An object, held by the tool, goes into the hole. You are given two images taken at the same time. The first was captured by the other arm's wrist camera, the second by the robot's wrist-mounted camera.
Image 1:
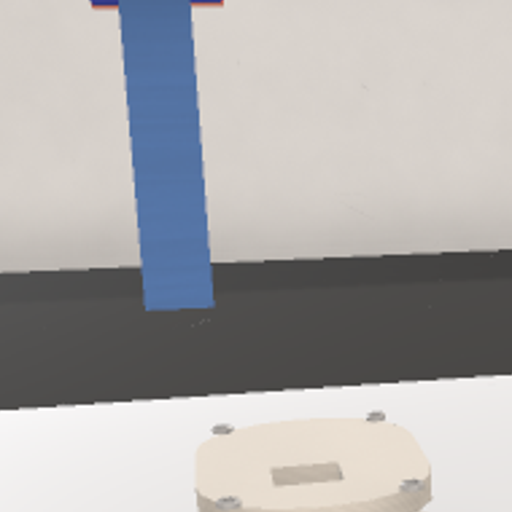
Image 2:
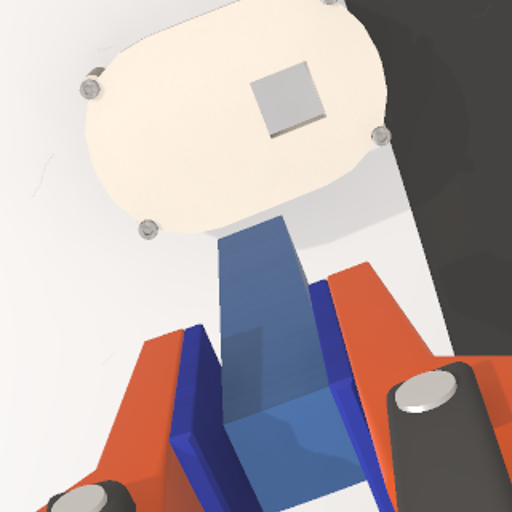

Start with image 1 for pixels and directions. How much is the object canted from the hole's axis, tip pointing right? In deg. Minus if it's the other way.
-1.0
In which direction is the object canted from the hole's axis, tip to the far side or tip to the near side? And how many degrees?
2.9° to the near side
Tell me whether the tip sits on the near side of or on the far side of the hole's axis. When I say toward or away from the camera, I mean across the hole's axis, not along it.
Far side
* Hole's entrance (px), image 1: (306, 474)
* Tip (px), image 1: (180, 305)
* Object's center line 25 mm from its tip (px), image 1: (169, 168)
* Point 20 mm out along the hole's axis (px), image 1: (298, 367)
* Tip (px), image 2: (262, 257)
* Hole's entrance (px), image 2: (288, 100)
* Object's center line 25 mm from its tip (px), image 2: (271, 305)
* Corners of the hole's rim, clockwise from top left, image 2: (249, 83), (306, 60), (327, 116), (271, 139)
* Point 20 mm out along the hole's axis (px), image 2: (303, 112)
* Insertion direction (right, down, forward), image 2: [-0.09, -0.13, 0.99]
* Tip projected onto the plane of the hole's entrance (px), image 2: (246, 216)
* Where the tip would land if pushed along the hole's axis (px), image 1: (196, 459)
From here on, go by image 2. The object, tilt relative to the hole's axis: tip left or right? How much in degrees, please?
3.1° right
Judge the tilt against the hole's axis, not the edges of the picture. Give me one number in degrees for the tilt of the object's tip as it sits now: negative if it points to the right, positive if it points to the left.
-3.1°
